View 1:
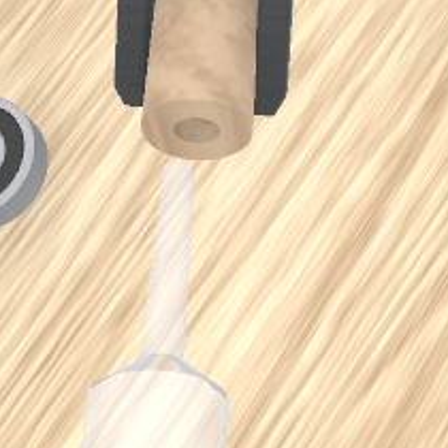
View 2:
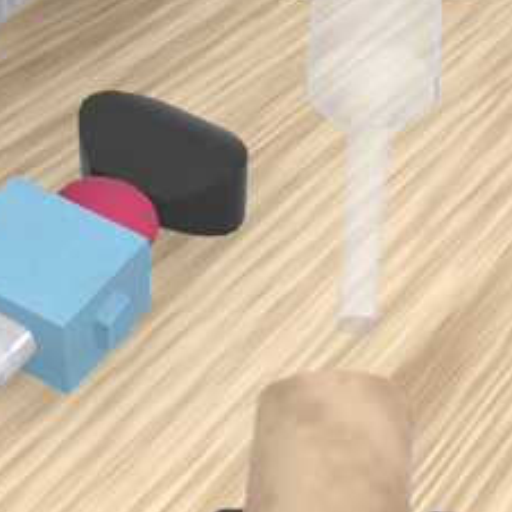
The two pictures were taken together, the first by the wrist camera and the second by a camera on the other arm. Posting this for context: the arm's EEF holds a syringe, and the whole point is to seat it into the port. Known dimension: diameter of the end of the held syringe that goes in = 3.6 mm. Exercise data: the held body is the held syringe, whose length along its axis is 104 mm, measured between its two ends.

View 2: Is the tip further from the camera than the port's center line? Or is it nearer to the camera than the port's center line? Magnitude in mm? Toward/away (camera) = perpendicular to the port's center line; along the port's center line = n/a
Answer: 1.6 mm nearer
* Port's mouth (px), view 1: (196, 130)
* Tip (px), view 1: (179, 168)
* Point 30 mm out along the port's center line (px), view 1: (172, 443)
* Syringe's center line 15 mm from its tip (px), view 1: (165, 320)
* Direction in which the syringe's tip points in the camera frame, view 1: [0.01, -0.77, 0.64]
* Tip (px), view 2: (355, 325)
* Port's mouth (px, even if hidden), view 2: (336, 404)
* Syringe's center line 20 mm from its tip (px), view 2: (370, 103)
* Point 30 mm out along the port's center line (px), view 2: (361, 70)
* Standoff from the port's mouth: 5.2 mm
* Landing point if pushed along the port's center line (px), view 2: (351, 394)
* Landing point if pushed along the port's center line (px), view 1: (183, 122)

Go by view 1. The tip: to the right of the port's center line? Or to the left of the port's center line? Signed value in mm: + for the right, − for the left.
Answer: -1.4

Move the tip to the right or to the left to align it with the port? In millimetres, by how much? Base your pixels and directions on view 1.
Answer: 1.4 mm right
